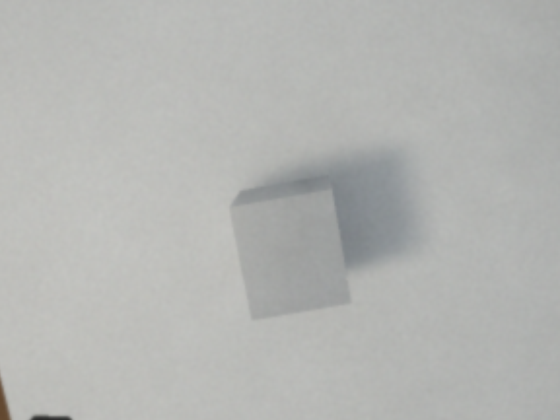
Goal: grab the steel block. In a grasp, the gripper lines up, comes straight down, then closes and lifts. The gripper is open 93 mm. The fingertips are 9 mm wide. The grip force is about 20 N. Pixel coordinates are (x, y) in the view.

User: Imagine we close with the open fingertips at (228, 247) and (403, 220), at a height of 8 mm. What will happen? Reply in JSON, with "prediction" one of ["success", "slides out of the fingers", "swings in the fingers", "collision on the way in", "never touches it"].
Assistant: {"prediction": "success"}
